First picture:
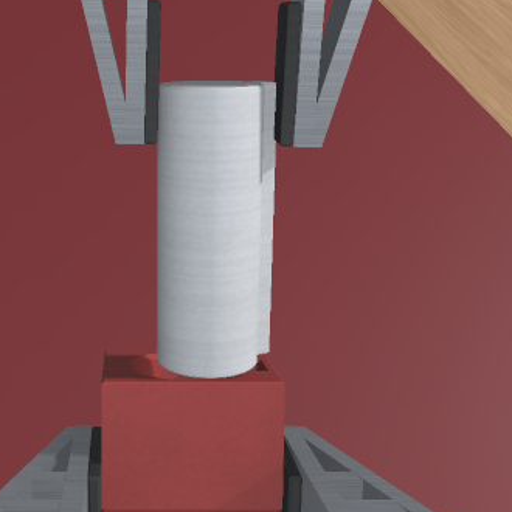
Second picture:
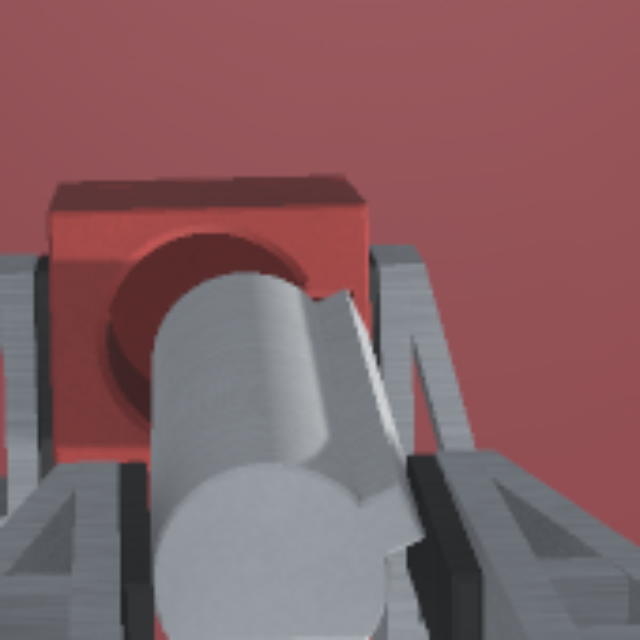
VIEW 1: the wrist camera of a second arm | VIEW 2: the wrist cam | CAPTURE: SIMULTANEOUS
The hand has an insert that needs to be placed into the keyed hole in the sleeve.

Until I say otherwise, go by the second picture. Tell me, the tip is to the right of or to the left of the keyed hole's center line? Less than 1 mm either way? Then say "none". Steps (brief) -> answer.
Tip at [245, 361], keyed hole at [210, 338]
Gap along the axis ≈ 1.3 mm
Pushed straight in, it lands at [244, 358]
Its miss has a component of 34.2 px to the right
Scale that way ≈ 10.34 px/mm
Offset = 34.2 / 10.34 = 3.3 mm
Final answer: right

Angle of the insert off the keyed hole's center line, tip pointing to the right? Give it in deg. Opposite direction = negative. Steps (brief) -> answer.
Tip at [245, 361]
30 mm back along its center line: [258, 480]
If it were straight, that would be at [261, 429]
The difference has a component of 2.0 px to the left
At about 12.1 px/mm, that's 2.0 / 12.1 = 0.2 mm
Its tail end leans asin(0.2 / 30) = 0° that way
Final answer: 0

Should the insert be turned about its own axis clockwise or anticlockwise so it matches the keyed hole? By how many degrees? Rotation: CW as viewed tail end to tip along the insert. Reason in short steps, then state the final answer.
Across its tip, its midline runs from [149, 407] to [342, 314]
Matched to the keyed hole, that would run from [137, 363] to [353, 358]
So it's rolled about 25° anticlockwise
Final answer: clockwise, 25°

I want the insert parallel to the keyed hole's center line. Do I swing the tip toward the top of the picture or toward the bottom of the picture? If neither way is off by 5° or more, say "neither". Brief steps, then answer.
Tip at [245, 361]
30 mm back along its center line: [258, 480]
If it were straight, that would be at [261, 429]
The difference has a component of 51.7 px toward the bottom of the picture
At about 12.04 px/mm, that's 51.7 / 12.04 = 4.3 mm
Its tail end leans asin(4.3 / 30) = 8° that way, so its tip points toward the top of the picture
Final answer: down

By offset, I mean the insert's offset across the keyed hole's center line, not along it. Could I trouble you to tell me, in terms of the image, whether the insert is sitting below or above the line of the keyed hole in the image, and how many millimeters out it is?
Below, 1.9 mm

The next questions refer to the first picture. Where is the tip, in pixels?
[206, 360]

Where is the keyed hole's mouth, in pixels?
[187, 364]

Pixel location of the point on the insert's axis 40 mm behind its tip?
[209, 138]

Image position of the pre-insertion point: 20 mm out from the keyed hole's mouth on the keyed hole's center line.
[188, 256]

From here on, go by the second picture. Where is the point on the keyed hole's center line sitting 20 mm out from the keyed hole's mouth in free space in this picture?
[216, 379]

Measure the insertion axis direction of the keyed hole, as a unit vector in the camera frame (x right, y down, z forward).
[0.00, -0.02, 1.00]

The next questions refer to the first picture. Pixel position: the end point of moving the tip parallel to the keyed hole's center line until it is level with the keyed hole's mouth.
[206, 367]

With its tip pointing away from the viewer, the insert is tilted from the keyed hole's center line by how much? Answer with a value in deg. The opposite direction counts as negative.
+8

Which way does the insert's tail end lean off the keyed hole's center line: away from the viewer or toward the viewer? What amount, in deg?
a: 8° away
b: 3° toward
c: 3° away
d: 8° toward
d
